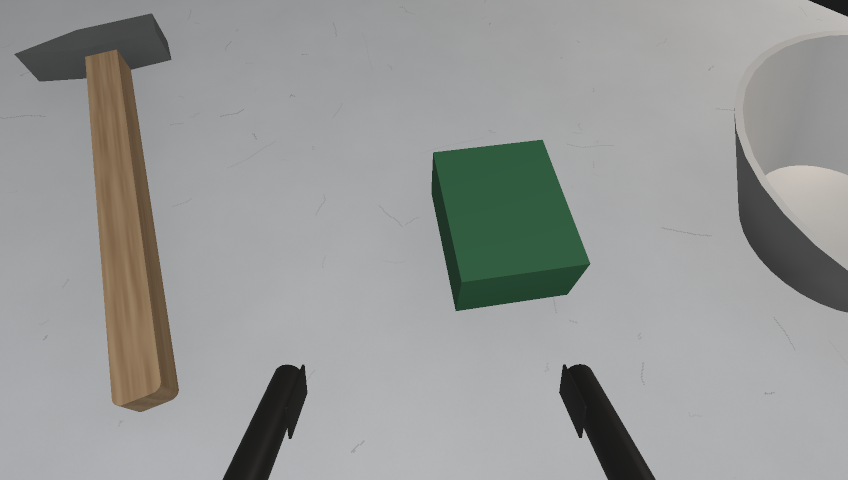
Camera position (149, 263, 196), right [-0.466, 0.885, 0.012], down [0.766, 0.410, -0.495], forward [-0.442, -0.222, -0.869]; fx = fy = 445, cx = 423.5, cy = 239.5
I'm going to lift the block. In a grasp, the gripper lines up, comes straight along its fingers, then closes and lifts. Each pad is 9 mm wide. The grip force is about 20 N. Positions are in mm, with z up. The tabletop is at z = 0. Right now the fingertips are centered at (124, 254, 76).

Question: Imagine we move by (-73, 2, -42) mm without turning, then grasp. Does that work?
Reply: Yes.

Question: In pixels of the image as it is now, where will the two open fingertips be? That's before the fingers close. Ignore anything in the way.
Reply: (433, 244) and (594, 244)

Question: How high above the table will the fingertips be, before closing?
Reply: 34 mm
